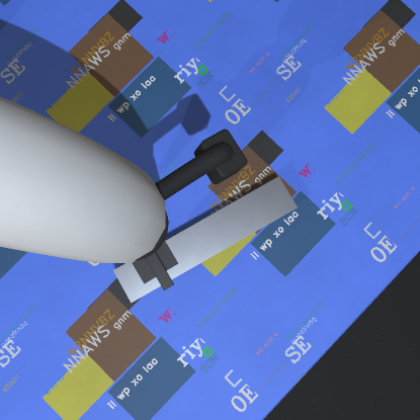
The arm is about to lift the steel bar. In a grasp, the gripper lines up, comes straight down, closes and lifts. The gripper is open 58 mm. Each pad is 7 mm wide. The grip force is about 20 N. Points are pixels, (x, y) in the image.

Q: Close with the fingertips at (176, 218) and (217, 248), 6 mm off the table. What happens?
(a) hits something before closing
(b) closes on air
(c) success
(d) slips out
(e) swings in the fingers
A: a
